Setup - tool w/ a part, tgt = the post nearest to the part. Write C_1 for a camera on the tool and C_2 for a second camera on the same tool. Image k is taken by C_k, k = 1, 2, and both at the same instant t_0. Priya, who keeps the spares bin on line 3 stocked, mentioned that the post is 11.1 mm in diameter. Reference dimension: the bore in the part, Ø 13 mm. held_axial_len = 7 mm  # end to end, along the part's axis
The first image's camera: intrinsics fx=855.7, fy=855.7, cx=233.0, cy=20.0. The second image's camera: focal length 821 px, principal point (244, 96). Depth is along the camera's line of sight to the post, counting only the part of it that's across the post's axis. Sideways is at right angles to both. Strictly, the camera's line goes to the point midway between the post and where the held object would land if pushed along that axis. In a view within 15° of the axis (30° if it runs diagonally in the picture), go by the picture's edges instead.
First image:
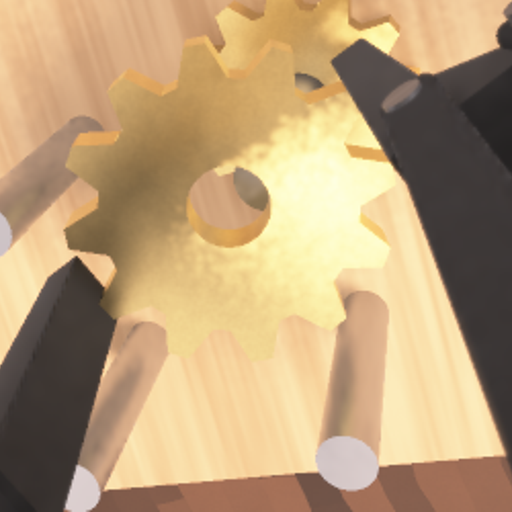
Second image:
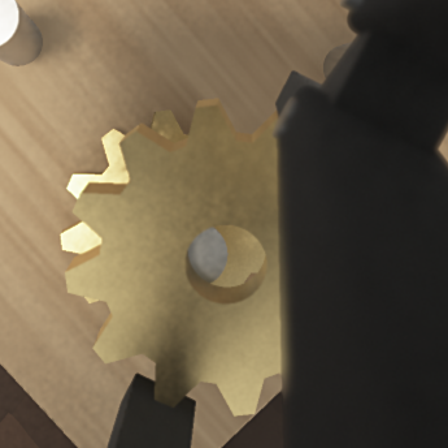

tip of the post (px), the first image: (265, 180)
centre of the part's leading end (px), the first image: (229, 190)
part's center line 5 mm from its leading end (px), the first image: (229, 201)
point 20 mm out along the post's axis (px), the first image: (241, 236)
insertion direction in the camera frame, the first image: [0.21, -0.22, 0.95]
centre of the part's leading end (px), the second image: (226, 249)
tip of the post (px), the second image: (196, 255)
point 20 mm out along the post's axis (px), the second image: (209, 277)
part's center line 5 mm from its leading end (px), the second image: (226, 260)
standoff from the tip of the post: 6 mm
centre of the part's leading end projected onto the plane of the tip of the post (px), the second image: (222, 244)
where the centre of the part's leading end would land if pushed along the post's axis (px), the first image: (237, 176)
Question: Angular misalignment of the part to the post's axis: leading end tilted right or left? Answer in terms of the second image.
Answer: right
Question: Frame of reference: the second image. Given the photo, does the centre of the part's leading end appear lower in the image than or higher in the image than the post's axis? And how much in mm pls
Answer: higher, 2 mm
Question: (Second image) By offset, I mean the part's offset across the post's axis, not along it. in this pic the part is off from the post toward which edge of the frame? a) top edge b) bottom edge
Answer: a
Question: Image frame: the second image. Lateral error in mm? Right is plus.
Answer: 5 mm
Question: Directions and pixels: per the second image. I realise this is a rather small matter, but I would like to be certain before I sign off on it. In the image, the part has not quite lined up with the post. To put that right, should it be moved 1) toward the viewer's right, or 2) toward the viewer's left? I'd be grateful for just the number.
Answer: 2
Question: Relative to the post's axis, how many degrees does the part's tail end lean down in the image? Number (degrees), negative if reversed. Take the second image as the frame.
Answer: 9.7
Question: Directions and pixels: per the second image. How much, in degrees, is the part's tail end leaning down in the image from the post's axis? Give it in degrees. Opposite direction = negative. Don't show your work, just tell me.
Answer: 9.7
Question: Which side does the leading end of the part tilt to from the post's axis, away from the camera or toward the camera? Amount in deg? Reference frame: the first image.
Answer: away, 9.5 degrees
